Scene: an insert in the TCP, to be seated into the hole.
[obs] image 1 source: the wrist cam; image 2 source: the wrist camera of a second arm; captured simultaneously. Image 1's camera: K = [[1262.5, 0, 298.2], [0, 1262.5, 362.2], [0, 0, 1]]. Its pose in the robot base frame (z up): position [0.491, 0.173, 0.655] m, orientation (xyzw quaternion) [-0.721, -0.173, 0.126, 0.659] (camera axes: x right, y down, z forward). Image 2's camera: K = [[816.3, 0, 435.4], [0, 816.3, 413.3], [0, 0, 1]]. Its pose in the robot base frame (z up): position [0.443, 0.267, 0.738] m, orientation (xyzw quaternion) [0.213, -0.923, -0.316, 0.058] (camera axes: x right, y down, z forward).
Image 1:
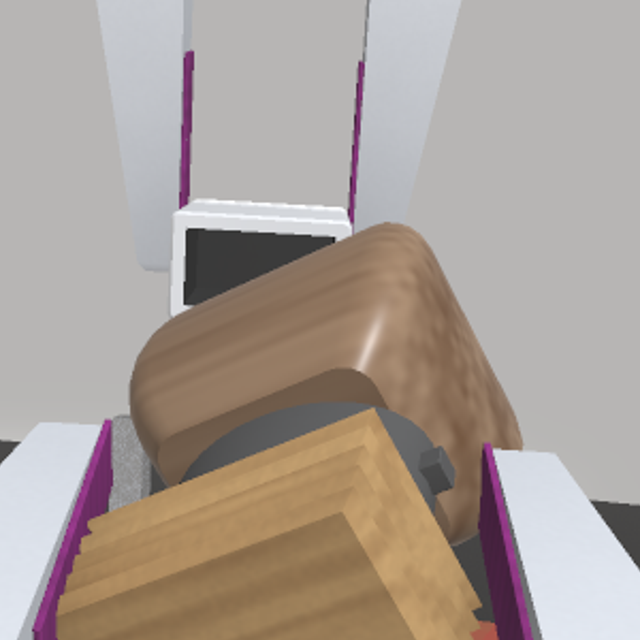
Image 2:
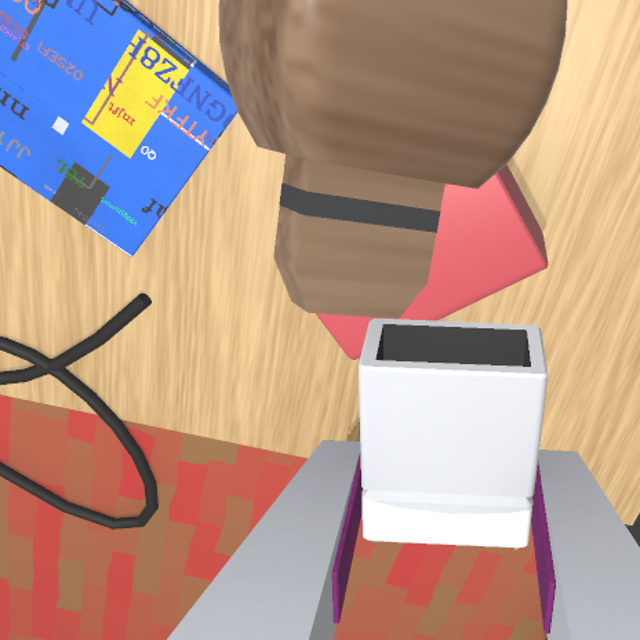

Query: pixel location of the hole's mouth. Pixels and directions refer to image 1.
(258, 271)
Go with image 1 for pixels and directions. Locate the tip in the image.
(367, 288)
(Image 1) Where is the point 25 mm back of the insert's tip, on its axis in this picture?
(340, 376)
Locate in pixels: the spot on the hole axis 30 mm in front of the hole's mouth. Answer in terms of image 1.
(246, 303)
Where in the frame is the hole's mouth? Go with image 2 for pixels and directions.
(454, 344)
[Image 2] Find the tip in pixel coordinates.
(345, 310)
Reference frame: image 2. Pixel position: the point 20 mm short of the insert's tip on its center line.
(369, 145)
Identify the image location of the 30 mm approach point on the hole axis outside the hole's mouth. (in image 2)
(465, 95)
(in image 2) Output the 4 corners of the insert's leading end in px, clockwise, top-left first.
(291, 301), (378, 307), (398, 319), (308, 312)
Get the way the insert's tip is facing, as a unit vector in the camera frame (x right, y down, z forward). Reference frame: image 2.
[-0.18, 0.94, 0.29]
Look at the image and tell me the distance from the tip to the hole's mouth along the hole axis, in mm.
4
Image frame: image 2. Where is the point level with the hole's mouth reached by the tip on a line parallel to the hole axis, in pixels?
(346, 336)
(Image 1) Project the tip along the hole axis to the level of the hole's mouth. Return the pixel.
(366, 285)
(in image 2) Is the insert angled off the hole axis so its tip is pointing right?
No
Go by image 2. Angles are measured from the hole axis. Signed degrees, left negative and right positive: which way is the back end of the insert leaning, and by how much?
+9°
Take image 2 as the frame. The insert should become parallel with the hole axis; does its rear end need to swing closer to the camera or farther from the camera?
Closer
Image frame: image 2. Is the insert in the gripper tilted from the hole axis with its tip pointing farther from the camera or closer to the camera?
Closer
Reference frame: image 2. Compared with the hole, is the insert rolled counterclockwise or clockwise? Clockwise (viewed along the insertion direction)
Counterclockwise
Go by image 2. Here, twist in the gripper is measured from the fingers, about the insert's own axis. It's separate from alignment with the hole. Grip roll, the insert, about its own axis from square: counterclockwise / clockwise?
Counterclockwise
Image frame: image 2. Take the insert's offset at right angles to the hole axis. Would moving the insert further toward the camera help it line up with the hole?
Yes
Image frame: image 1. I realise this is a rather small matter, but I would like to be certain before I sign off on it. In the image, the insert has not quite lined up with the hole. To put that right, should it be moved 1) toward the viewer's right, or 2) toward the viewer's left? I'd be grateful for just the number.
2
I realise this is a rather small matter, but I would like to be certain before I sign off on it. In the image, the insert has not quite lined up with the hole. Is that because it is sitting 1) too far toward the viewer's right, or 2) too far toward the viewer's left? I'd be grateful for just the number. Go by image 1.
1
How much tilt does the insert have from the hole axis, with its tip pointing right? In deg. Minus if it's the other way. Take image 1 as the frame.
9
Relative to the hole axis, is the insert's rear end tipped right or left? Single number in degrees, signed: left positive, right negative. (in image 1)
9
